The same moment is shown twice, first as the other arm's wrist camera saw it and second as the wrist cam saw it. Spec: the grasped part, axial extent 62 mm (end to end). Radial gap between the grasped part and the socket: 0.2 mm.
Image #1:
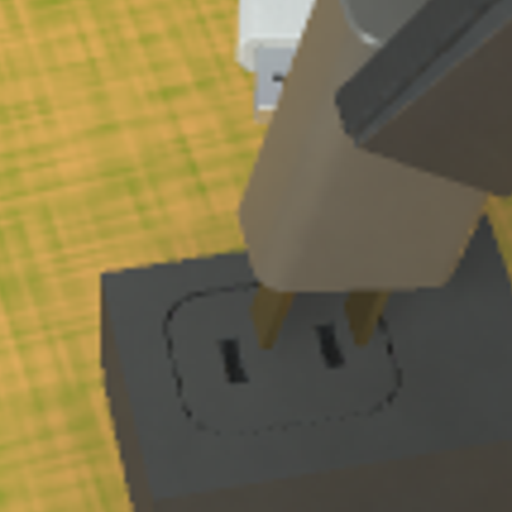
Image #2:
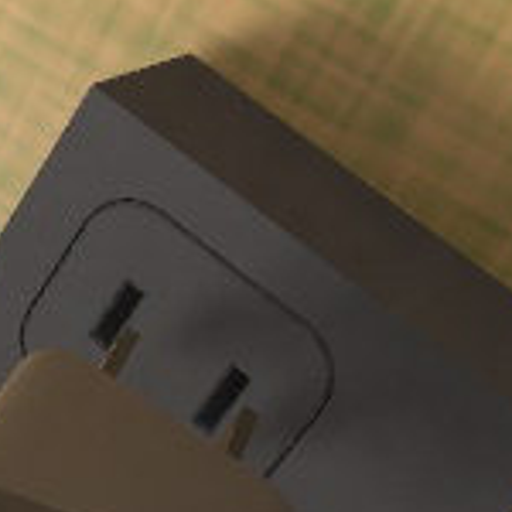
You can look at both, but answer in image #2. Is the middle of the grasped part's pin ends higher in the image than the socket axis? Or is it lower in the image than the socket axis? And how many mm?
lower, 1.8 mm
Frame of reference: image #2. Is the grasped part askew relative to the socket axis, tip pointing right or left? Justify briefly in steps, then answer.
Tip at [175, 393]
20 mm back along its center line: [122, 495]
If it were straight, that would be at [82, 464]
The difference has a component of 40.2 px right
At about 11.54 px/mm, that's 40.2 / 11.54 = 3.5 mm
Its tail end leans asin(3.5 / 20) = 10° that way, so its tip points left
=> left
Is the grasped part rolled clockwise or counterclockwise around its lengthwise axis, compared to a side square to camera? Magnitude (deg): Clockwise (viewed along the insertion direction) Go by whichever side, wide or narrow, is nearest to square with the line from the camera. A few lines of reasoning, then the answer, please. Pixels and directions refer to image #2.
Across its tip, its midline runs from [110, 350] to [240, 437]
Square to the camera, that would run from [105, 358] to [246, 429]
So it's rolled about 8° clockwise
=> clockwise, 8 deg
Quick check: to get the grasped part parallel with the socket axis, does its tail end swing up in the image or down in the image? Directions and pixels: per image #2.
up
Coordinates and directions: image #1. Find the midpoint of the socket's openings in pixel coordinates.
[281, 351]
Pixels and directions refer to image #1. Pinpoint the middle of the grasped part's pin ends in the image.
[307, 329]
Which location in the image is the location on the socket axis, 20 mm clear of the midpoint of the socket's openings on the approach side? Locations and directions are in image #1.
[289, 258]
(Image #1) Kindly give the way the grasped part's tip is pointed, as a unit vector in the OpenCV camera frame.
[-0.22, 0.61, 0.76]
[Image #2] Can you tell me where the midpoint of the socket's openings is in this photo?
[168, 357]
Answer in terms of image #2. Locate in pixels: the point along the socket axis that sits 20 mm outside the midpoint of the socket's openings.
[78, 421]
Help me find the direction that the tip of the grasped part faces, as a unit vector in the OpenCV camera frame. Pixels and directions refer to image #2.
[0.36, -0.39, 0.85]
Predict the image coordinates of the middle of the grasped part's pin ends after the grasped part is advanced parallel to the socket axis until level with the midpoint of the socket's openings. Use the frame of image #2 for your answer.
[193, 380]
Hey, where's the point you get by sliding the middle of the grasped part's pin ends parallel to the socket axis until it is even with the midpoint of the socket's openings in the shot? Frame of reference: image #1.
[305, 349]
